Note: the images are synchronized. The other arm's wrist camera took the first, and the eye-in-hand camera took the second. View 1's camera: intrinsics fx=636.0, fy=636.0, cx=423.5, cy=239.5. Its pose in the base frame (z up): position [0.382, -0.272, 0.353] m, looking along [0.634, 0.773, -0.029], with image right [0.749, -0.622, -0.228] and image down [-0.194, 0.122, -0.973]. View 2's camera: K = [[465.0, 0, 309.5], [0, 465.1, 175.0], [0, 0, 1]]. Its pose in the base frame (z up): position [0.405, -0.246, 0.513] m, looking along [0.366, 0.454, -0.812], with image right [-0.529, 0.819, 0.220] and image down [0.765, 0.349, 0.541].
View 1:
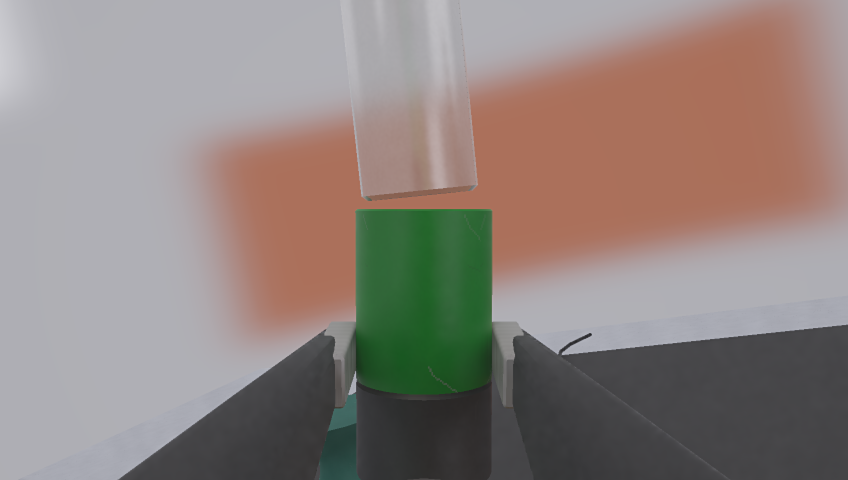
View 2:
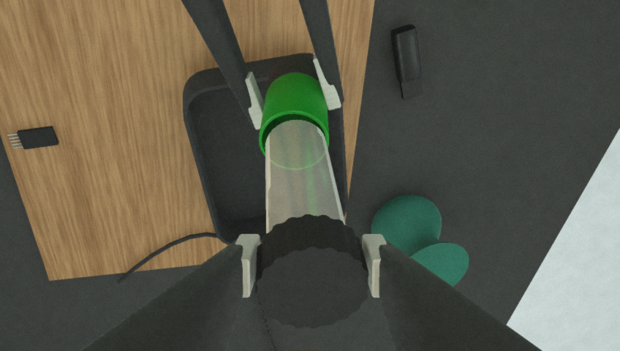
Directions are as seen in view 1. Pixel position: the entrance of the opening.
(423, 209)
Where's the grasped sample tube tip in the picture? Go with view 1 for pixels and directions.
(420, 195)
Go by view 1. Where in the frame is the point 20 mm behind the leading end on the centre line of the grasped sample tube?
(410, 96)
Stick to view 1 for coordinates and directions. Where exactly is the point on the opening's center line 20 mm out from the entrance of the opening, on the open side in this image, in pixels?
(423, 109)
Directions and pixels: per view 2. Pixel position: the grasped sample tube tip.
(295, 146)
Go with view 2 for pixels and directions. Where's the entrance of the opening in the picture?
(293, 142)
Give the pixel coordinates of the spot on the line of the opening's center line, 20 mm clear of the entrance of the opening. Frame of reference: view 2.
(292, 172)
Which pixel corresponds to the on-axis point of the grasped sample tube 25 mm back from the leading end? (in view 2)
(300, 182)
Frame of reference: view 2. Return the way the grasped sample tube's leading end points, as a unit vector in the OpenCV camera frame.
[-0.09, -0.55, 0.83]
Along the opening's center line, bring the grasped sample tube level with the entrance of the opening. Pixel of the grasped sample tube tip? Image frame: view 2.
(296, 142)
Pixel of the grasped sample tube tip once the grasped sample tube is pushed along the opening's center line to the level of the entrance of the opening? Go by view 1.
(420, 209)
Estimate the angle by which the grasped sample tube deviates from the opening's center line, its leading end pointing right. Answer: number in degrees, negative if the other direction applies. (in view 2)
-5
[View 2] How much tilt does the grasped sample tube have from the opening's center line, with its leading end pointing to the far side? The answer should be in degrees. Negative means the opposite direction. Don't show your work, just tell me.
+4
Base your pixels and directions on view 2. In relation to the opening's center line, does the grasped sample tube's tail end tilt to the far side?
no
